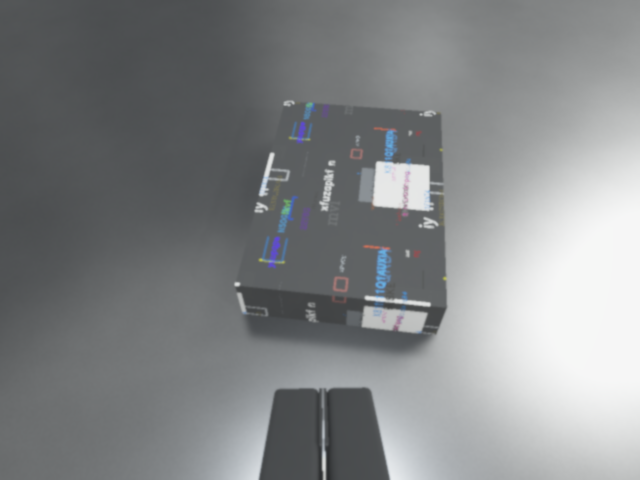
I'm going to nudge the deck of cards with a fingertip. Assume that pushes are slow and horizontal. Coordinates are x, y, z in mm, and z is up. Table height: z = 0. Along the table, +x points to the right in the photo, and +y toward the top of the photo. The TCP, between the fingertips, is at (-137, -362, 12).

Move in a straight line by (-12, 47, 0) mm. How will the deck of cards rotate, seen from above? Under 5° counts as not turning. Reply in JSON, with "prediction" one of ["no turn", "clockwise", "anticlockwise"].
{"prediction": "clockwise"}
